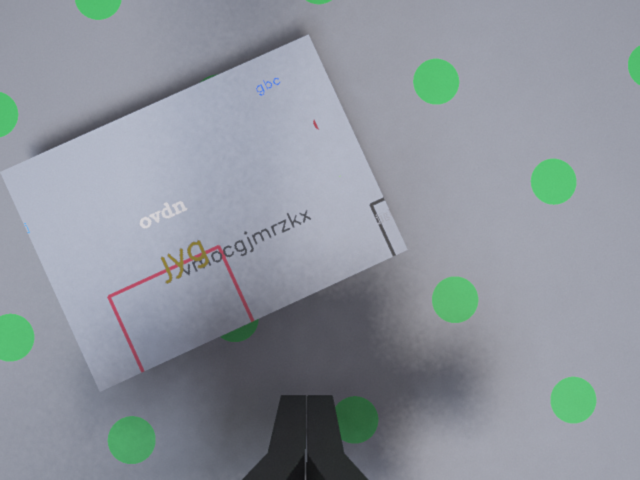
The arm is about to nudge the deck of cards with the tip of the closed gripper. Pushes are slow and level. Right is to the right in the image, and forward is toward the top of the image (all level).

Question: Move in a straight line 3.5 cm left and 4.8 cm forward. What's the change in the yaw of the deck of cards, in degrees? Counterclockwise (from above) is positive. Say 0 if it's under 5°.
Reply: -26

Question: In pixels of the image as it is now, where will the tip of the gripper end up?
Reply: (184, 254)
